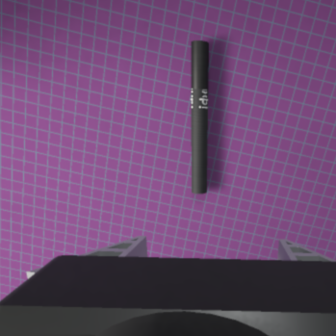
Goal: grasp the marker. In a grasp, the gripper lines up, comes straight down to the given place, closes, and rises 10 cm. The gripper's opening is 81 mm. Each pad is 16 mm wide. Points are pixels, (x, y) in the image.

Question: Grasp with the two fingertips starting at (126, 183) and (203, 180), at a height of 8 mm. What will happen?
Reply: A finger hits the marker on the way in.
